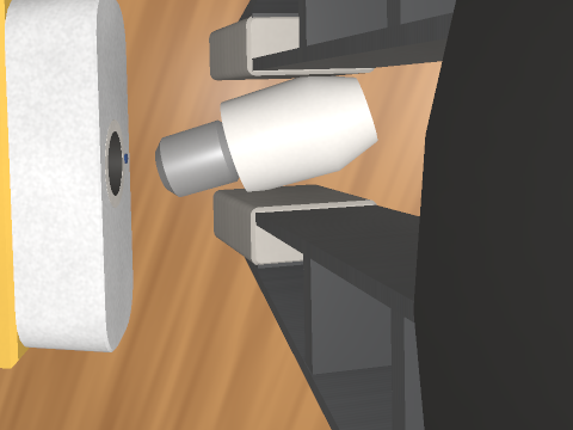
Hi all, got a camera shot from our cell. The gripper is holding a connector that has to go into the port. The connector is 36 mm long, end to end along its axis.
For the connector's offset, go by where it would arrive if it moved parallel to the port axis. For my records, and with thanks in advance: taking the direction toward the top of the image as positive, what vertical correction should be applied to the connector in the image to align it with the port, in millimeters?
+1.2 mm
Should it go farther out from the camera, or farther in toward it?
Farther in toward the camera, 2.2 mm.
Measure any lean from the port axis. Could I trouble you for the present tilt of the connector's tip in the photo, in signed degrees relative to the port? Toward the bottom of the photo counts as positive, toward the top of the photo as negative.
+16°
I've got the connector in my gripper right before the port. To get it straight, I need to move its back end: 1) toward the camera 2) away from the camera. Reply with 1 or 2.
2
